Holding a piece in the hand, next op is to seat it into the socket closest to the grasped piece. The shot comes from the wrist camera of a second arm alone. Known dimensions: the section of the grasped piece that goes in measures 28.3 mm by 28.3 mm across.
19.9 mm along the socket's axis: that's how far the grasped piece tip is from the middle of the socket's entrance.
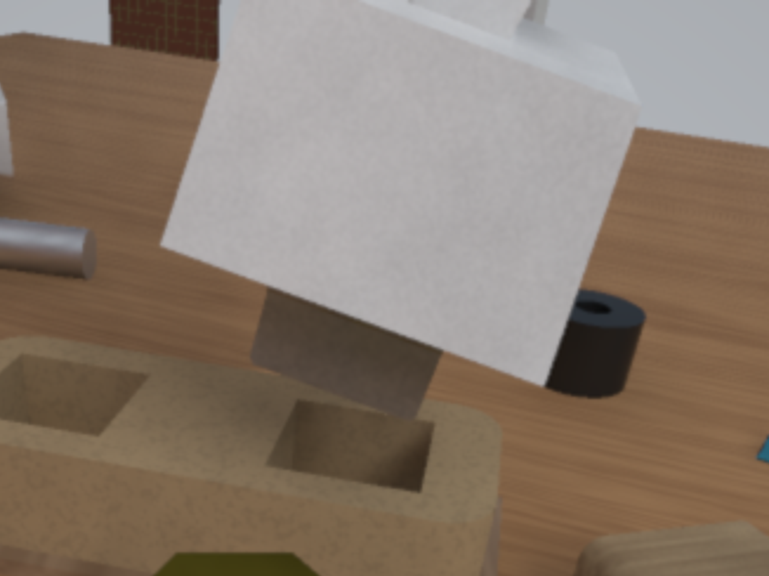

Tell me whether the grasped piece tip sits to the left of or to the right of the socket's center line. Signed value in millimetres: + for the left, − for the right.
4
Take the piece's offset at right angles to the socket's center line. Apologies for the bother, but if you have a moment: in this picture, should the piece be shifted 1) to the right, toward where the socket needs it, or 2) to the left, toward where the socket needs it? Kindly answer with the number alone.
1
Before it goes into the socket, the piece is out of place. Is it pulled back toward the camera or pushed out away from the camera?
Pulled back
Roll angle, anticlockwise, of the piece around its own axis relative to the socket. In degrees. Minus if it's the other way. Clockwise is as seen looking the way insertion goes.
0
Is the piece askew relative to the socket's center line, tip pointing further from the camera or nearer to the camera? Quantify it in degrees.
further, 1 deg
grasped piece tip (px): x=345, y=360
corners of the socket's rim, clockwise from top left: x=297, y=399, x=435, y=422, x=420, y=493, x=264, y=465
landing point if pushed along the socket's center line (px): x=333, y=460
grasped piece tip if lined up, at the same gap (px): x=366, y=345
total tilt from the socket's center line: 12 deg
